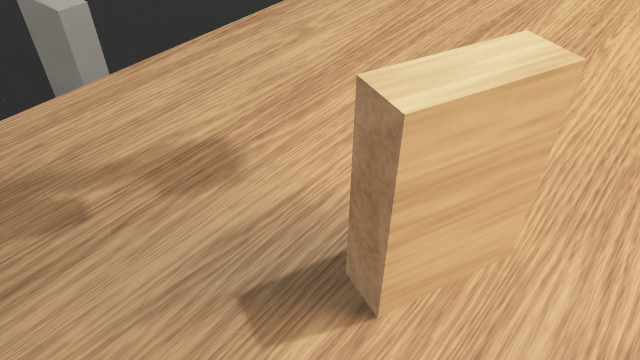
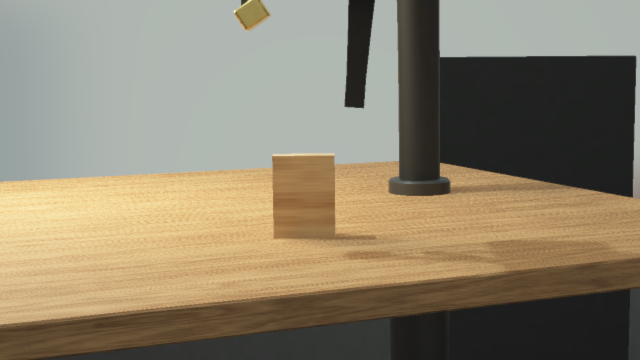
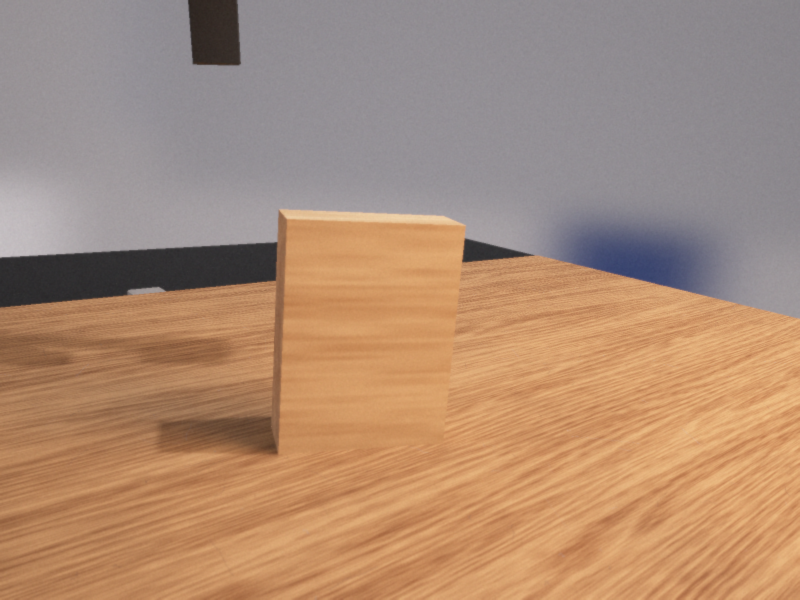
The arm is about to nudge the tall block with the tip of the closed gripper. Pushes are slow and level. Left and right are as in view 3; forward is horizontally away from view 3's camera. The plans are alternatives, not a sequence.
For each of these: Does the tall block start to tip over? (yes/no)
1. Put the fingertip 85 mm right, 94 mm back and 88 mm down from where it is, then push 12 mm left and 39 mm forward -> yes
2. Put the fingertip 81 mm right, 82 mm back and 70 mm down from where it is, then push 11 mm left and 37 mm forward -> yes
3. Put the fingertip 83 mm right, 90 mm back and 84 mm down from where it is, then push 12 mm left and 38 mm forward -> yes
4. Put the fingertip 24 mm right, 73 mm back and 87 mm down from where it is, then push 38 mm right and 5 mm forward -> no
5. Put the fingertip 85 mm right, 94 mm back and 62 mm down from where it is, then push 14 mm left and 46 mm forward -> yes
